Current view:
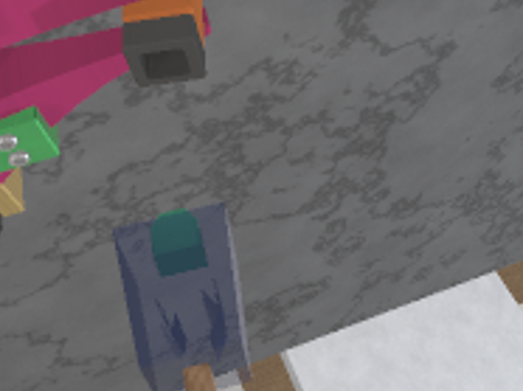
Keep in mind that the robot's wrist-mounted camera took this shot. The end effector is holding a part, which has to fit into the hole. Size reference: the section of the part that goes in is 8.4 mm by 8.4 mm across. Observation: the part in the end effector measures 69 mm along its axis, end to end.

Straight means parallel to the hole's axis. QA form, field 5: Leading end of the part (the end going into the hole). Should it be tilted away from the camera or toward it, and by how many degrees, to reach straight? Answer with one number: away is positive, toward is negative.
-6°
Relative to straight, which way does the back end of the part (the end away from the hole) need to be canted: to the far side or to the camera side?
Far side
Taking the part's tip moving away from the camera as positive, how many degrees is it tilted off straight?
6°
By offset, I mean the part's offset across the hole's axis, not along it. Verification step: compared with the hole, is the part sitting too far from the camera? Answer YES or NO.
NO
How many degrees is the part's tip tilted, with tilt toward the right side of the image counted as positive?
-7°
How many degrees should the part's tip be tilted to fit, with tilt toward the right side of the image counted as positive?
7°
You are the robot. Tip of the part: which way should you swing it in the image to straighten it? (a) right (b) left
a
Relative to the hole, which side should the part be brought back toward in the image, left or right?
Left
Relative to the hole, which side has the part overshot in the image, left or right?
Right
